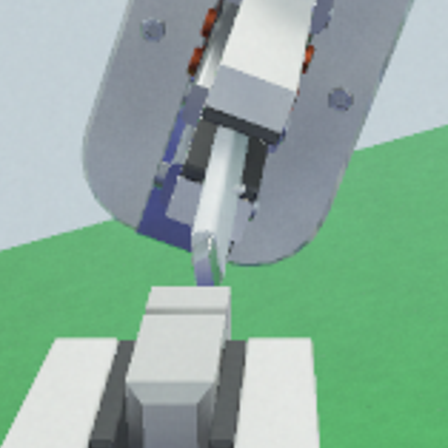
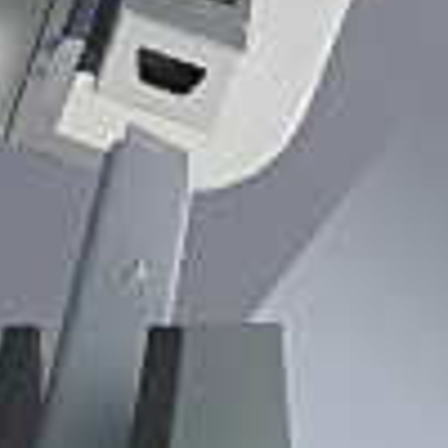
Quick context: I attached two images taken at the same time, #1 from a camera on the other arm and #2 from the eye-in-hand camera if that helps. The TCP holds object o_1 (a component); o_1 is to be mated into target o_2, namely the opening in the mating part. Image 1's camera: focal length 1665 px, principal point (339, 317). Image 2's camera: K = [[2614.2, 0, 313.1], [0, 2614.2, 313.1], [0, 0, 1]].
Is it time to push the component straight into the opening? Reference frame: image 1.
Not yet. Twist the component 8° counterclockwise, as seen from its back end. Then push it straight in.
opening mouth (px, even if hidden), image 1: (193, 334)
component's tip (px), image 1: (203, 274)
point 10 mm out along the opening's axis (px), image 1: (200, 297)
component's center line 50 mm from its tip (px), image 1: (231, 141)
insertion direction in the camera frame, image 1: [0.00, 0.39, -0.92]
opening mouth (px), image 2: (167, 73)
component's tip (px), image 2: (153, 146)
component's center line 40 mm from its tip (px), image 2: (106, 375)
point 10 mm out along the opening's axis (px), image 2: (158, 116)
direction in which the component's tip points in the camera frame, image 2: [0.02, -0.41, 0.91]
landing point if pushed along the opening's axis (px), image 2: (168, 76)
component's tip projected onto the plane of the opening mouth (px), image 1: (191, 333)
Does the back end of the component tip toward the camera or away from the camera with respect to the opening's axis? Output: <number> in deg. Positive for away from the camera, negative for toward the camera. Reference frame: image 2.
0
